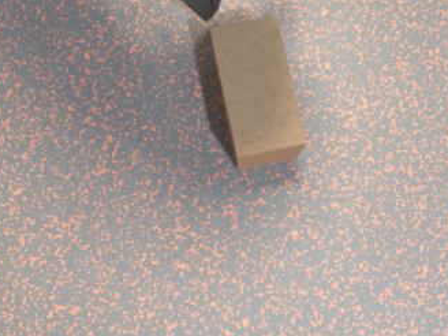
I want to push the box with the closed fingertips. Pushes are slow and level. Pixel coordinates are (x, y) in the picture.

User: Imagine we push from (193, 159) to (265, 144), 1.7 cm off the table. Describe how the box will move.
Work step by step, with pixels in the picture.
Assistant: In the picture, it goes mostly right.
The center of mass is at (256, 98). Projected to the push's height, it's at (255, 102).
The push's line passes below the center of mass.
Pushing right, below the center of mass, turns it counterclockwise.
Answer: It slides, and turns counterclockwise by about 35° (seen from above).
